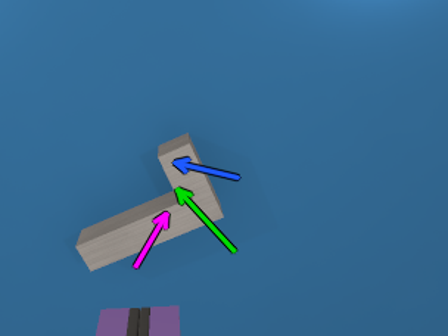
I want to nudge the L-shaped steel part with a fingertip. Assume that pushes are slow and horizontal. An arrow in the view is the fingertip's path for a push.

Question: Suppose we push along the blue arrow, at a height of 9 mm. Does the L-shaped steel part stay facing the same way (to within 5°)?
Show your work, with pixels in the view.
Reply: The push goes from (237, 177) to (175, 162).
In the view, it goes mostly left.
The center of mass is at (157, 209).
The push's line passes above the center of mass.
Pushing left, above the center of mass, turns it counterclockwise.
Answer: No.
